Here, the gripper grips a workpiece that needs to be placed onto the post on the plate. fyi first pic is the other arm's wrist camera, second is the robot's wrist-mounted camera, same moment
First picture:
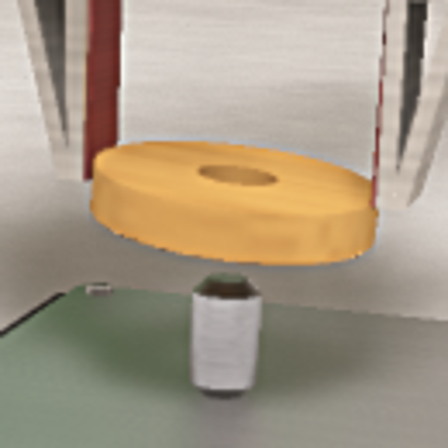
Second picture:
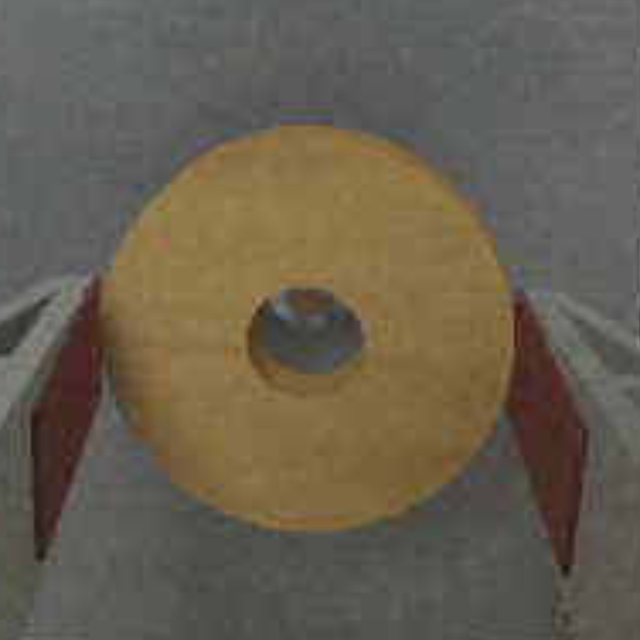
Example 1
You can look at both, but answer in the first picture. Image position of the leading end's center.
(231, 223)

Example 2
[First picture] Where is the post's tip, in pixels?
(227, 277)

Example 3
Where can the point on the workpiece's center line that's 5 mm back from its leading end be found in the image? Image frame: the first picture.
(236, 185)

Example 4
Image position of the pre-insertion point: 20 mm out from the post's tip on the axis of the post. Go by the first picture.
(235, 123)

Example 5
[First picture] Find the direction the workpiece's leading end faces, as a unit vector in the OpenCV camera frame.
[-0.10, 0.94, 0.33]

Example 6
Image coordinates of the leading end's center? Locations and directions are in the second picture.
(310, 322)

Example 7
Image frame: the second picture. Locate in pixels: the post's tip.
(310, 291)

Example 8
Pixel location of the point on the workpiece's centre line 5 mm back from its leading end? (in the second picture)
(306, 339)

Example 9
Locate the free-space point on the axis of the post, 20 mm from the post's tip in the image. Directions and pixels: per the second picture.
(311, 368)

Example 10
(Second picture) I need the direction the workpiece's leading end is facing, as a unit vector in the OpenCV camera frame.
[0.14, -0.18, 0.97]

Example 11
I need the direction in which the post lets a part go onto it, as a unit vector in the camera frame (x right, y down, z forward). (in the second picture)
[0.05, -0.22, 0.97]

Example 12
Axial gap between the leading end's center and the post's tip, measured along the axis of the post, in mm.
7.1 mm

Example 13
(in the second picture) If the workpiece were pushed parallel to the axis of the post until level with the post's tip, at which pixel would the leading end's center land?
(310, 297)

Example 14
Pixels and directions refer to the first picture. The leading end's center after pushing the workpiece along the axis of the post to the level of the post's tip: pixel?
(228, 276)

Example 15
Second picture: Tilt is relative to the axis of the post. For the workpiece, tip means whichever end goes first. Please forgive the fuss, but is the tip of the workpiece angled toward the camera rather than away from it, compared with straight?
No

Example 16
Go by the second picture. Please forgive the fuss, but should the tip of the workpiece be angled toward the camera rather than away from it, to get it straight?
Yes

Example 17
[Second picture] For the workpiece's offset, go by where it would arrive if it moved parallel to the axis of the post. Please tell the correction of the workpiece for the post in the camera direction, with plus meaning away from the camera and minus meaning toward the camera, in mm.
-0.6 mm
